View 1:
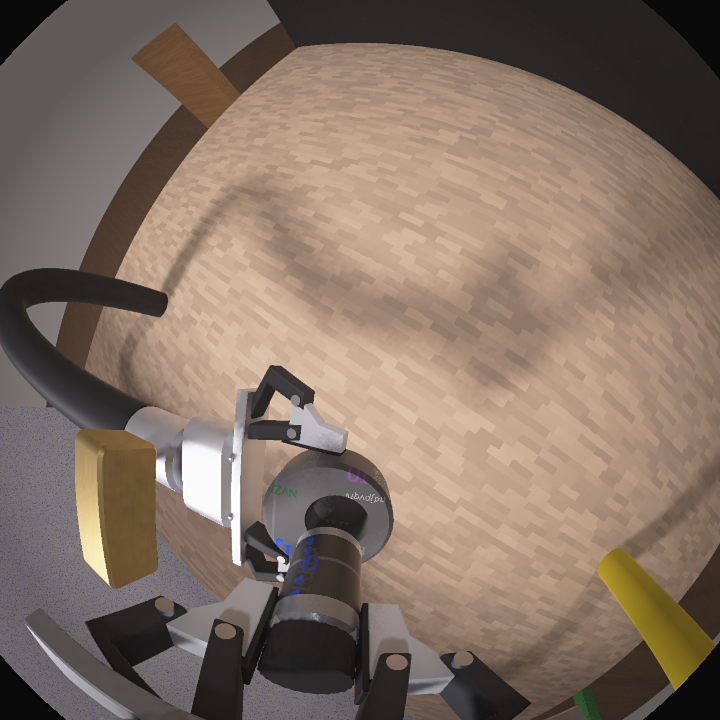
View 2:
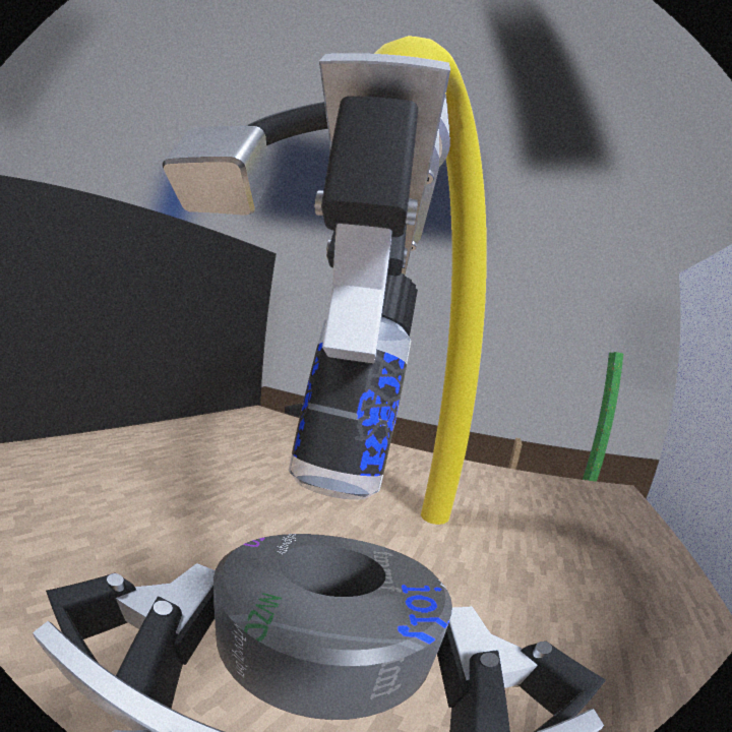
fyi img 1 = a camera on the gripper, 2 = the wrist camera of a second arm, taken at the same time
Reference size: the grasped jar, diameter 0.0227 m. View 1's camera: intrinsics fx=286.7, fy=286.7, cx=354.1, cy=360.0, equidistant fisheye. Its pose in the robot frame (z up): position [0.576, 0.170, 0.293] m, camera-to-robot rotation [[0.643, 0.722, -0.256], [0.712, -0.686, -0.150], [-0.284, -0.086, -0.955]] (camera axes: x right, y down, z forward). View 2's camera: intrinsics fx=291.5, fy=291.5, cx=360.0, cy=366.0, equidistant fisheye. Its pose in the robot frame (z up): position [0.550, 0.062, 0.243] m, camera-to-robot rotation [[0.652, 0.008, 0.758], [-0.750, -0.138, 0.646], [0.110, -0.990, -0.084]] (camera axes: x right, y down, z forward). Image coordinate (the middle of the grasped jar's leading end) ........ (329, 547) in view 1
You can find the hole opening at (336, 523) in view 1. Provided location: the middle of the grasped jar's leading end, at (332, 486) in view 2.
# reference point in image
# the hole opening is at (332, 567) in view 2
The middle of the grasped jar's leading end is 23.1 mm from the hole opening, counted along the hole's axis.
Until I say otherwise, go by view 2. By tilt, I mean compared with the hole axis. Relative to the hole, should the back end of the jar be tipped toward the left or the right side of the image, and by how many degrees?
Toward the left side, 4 degrees
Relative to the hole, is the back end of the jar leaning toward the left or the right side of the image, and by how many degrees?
Toward the right side, 4 degrees
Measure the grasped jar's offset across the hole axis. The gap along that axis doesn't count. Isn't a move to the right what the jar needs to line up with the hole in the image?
Yes
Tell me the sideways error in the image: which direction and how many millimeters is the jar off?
Left, 3 mm
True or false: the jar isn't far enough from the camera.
True
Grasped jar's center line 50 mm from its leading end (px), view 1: (306, 669)
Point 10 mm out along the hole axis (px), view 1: (334, 535)
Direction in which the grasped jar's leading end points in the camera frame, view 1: [0.04, -0.05, 1.00]
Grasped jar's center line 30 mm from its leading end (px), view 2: (359, 368)
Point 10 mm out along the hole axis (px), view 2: (337, 535)
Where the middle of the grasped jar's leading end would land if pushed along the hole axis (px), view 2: (320, 567)
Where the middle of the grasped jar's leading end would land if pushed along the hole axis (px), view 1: (335, 516)
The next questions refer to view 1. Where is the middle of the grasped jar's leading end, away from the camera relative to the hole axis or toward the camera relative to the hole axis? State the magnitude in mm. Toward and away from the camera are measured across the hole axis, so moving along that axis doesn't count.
Toward, 3 mm
